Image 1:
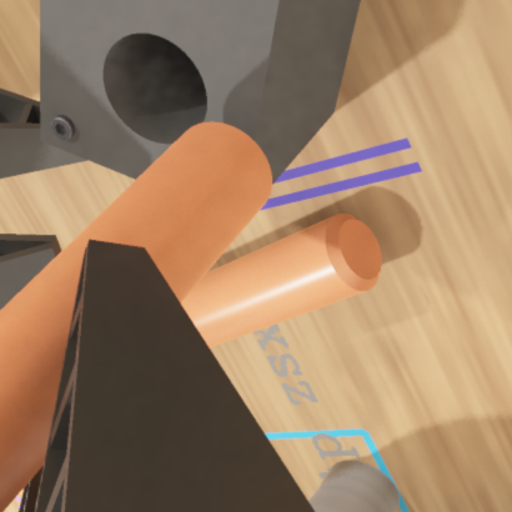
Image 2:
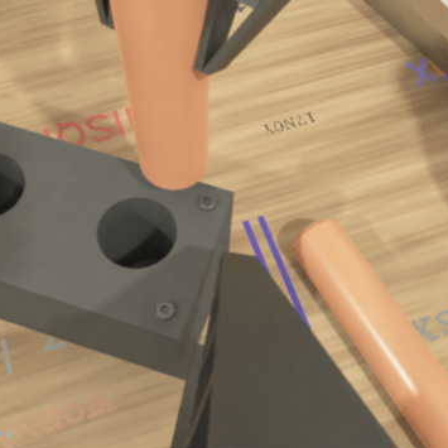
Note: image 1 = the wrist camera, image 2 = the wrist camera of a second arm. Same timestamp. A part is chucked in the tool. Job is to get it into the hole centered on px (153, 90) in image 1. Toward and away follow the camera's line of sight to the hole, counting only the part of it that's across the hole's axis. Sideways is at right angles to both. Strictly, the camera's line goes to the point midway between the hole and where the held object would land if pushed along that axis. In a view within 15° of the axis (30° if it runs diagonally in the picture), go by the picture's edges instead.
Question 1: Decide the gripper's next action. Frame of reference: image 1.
Move the part 17.2 mm up in the image and 6.3 mm farther from the camera. Then slide it straight in.
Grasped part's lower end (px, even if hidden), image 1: (228,164)
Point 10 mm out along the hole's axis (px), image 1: (122,117)
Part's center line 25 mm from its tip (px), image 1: (149,248)
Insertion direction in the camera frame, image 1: [0.54, -0.57, 0.62]
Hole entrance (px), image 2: (136,232)
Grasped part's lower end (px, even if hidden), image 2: (174,164)
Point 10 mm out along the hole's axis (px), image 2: (132,212)
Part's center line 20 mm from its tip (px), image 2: (170,111)
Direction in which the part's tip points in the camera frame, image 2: [-0.03, 0.35, 0.94]
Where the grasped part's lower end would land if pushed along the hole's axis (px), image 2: (175,178)
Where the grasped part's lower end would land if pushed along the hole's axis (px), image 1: (246,145)
